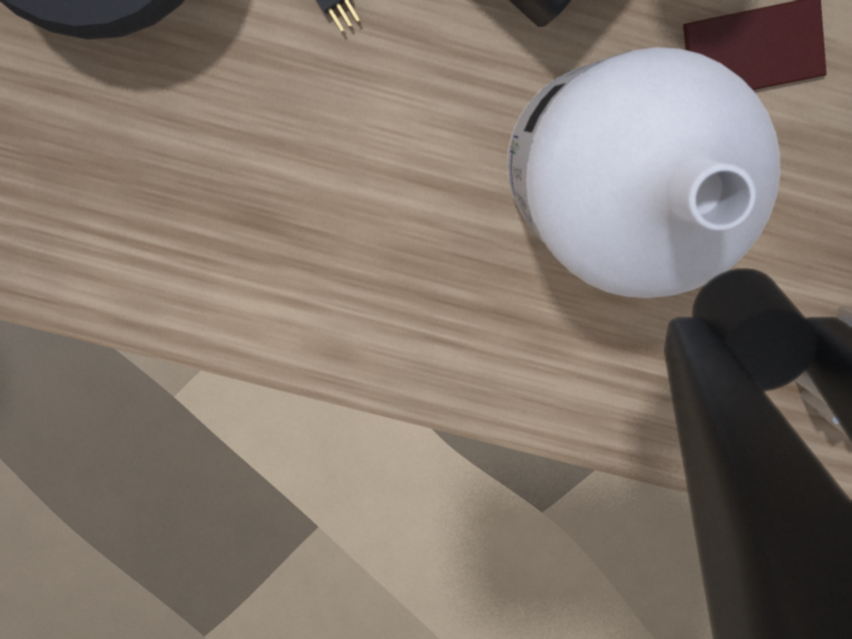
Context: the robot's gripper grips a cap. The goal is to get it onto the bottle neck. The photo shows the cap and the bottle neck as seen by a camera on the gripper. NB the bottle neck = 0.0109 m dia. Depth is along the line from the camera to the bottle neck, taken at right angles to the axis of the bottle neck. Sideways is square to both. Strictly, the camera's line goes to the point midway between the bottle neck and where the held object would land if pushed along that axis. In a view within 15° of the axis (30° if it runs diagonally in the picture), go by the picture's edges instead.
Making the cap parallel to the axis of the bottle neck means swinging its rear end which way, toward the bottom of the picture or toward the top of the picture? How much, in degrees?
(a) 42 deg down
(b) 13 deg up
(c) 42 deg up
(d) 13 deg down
b
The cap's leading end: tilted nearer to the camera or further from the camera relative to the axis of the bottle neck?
nearer
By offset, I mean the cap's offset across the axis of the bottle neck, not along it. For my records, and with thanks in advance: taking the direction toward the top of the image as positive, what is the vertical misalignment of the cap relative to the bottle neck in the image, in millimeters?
-14.9 mm
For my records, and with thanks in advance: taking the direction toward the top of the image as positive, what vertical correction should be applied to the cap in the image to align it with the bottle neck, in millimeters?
+14.9 mm
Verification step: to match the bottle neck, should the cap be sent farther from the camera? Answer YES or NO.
NO
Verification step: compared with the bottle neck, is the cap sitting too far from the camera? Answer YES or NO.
YES
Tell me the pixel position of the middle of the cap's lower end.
[735, 306]
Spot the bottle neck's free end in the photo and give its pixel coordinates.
[722, 198]
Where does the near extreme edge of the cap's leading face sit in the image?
[698, 291]
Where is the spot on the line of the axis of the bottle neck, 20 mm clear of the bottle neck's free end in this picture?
[770, 212]
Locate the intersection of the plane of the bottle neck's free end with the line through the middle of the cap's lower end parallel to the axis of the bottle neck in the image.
[729, 302]
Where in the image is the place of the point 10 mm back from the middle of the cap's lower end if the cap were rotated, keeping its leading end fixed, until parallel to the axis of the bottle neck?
[758, 321]
